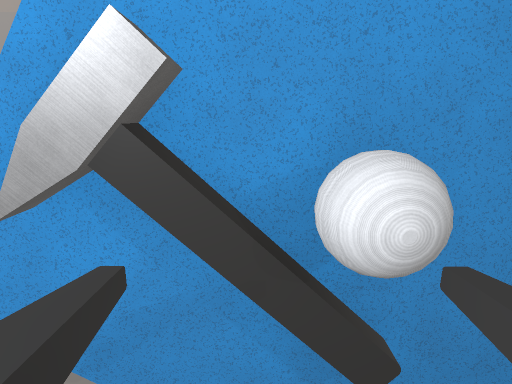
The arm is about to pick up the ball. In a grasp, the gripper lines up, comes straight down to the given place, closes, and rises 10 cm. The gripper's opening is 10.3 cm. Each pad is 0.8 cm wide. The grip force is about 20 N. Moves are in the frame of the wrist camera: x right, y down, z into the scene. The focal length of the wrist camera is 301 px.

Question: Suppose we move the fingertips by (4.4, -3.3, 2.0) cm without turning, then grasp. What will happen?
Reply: It slips out as the fingers close.

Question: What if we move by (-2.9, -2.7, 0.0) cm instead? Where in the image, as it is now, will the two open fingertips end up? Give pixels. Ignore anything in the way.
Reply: (36, 194) and (352, 195)

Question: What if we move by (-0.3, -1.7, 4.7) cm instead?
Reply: (162, 213) and (376, 214)
